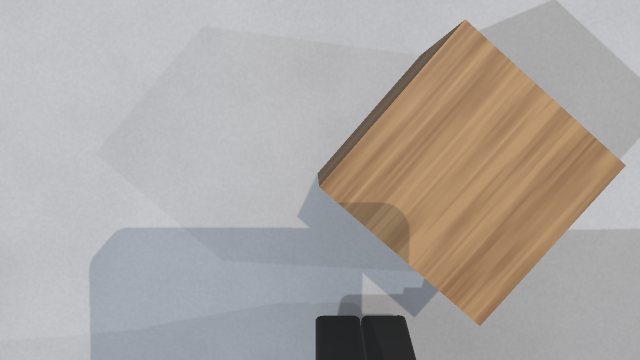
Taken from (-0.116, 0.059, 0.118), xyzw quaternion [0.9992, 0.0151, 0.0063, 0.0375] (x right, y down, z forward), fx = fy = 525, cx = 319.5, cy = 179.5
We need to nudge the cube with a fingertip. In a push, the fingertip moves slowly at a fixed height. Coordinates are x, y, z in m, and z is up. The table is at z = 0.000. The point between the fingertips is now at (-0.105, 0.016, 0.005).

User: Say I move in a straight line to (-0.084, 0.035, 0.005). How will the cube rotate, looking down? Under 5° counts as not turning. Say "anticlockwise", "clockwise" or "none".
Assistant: anticlockwise
